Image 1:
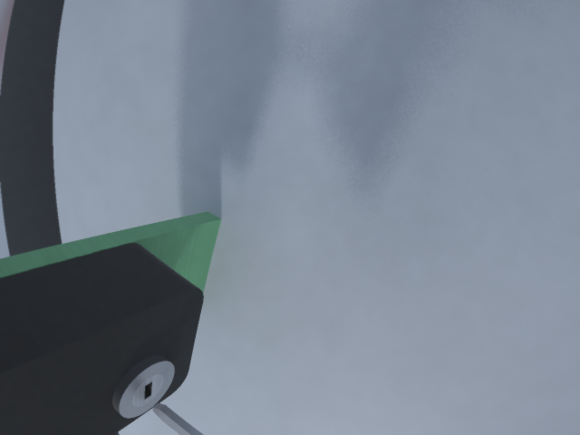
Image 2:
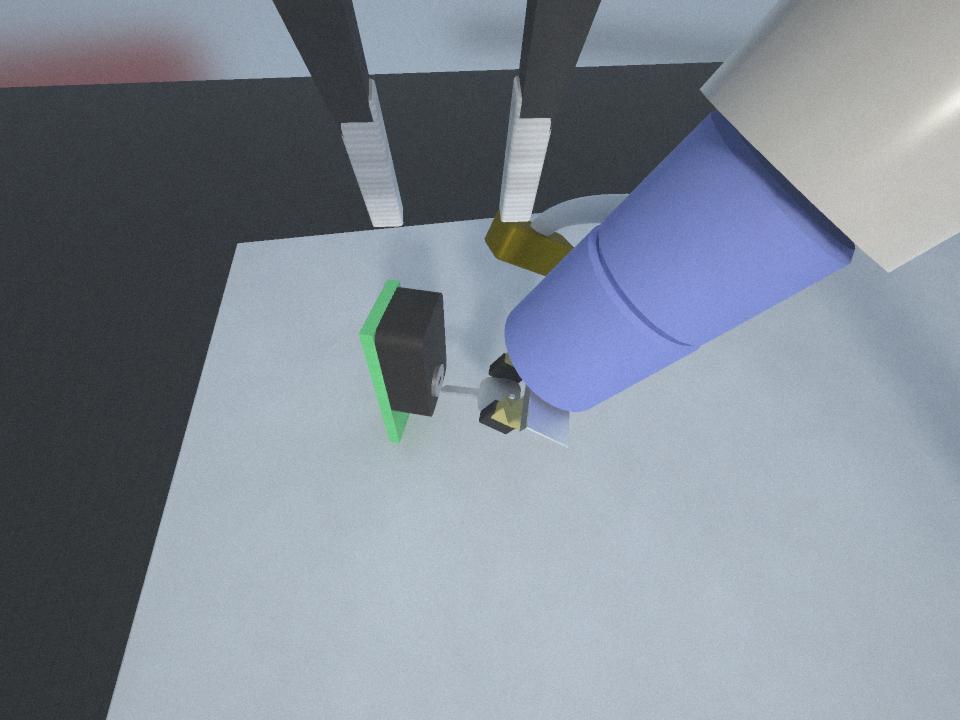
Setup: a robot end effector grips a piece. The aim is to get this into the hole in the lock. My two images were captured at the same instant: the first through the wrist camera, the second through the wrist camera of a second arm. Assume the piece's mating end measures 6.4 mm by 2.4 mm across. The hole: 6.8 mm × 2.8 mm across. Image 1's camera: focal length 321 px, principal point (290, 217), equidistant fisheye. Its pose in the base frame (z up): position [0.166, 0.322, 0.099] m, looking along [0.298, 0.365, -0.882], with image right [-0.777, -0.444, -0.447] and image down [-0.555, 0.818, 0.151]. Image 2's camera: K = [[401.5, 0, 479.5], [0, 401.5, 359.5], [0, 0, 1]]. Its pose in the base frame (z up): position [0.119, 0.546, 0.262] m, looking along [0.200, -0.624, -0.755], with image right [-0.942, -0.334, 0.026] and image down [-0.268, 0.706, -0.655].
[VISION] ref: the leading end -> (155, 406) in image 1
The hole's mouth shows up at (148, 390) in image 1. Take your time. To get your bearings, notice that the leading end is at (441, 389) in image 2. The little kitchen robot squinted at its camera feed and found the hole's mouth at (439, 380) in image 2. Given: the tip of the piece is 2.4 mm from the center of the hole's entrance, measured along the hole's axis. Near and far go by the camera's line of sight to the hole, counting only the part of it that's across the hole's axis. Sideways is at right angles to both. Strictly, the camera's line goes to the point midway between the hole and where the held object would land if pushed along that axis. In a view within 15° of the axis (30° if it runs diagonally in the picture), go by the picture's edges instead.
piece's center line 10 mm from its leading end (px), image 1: (181, 428)
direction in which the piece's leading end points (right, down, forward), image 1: [-0.85, -0.37, 0.37]
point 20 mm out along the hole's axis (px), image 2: (470, 385)
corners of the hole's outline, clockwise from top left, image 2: (441, 374), (441, 377), (438, 385), (438, 383)
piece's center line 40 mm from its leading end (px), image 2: (504, 397)
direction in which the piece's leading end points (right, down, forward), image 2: [-0.99, -0.11, 0.06]
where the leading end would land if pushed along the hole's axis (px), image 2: (437, 389)
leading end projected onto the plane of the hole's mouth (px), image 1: (149, 401)
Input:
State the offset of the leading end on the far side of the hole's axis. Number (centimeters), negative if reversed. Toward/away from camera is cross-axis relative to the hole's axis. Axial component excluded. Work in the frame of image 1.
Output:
0.61
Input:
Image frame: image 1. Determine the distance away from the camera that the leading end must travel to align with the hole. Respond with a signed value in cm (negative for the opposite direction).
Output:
-0.61
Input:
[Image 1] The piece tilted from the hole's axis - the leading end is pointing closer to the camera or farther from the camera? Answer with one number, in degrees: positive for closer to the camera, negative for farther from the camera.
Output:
-2
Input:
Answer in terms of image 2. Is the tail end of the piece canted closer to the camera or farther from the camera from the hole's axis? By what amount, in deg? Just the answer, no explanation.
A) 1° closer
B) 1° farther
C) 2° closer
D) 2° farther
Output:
D
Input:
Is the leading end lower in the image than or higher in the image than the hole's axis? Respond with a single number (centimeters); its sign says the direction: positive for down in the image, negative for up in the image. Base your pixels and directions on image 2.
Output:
0.57
